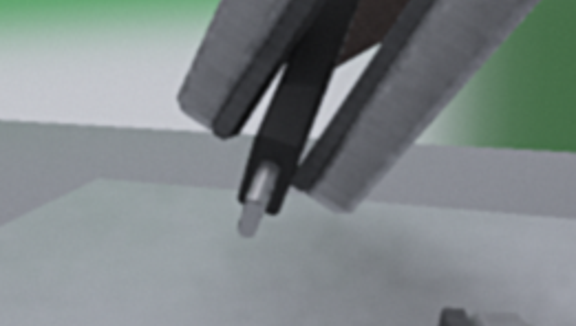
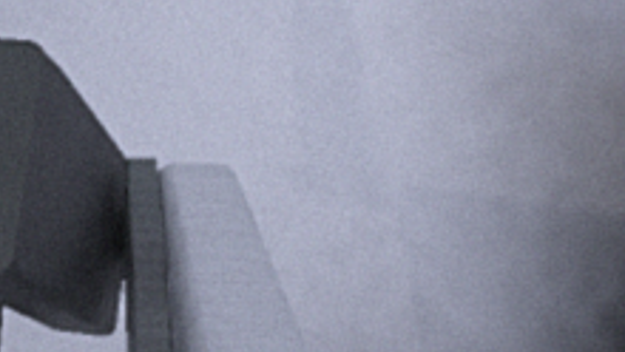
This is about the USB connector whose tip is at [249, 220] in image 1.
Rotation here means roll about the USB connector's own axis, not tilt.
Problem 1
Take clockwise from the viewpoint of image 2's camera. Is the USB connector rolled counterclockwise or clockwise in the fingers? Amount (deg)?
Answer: clockwise, 7°
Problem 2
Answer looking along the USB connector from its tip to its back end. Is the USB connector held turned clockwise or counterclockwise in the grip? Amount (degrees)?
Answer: counterclockwise, 7°
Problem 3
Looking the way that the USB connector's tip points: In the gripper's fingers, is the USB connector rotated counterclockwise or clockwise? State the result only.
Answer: clockwise
